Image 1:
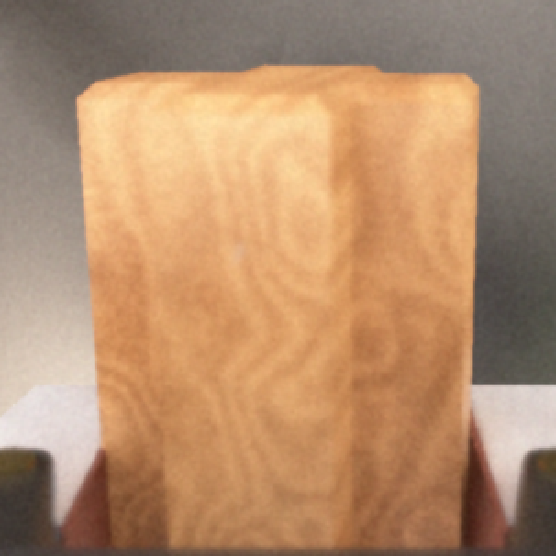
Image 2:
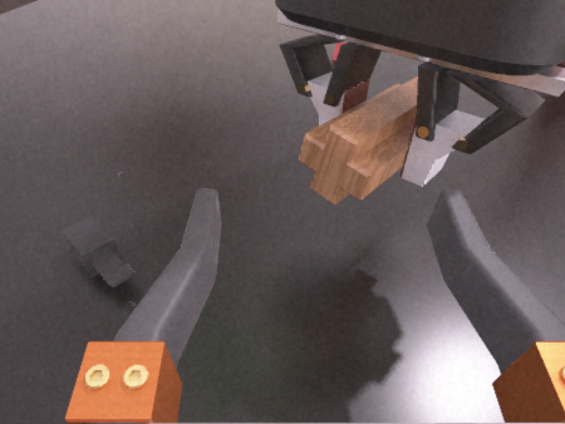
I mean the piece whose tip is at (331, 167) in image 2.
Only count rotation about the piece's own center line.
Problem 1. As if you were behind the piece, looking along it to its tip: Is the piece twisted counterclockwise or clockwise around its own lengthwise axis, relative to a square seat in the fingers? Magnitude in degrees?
10° counterclockwise
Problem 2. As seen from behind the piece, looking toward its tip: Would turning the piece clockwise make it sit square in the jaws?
Yes
